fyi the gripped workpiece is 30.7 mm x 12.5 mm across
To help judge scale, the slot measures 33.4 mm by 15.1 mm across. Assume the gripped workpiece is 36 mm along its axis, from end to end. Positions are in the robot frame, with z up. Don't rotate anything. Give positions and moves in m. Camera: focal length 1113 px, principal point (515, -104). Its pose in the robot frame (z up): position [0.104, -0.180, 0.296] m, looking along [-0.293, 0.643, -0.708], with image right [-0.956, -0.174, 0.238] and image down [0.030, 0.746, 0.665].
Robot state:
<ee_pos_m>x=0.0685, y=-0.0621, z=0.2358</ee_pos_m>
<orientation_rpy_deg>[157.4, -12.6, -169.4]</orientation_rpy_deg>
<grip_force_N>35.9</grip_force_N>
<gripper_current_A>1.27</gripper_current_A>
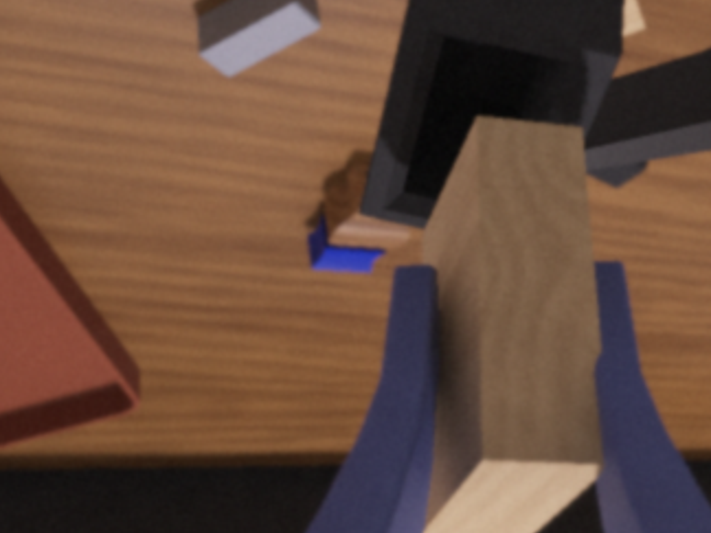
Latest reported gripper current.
1.27 A
